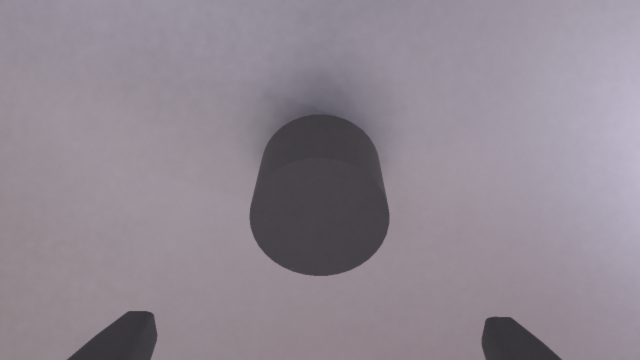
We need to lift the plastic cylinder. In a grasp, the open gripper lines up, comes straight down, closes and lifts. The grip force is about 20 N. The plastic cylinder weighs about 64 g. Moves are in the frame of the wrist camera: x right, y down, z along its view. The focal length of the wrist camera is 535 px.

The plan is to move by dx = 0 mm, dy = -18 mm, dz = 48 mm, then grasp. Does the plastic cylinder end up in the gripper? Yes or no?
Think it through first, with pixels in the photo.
Open fingertips: (198, 233) and (439, 237)
Their height above the table: 43 mm
Way in: clear.
Between the pads: nothing. They close 5 mm short of it.
Answer: No

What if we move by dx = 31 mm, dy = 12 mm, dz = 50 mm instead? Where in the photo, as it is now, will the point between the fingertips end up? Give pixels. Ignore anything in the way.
(408, 323)

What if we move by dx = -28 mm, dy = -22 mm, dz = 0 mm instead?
(208, 239)

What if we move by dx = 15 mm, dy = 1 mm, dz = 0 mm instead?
(377, 333)

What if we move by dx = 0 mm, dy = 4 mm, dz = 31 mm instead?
(319, 312)

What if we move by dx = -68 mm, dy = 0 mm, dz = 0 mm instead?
(52, 326)

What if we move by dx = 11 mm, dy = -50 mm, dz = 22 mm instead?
(356, 136)
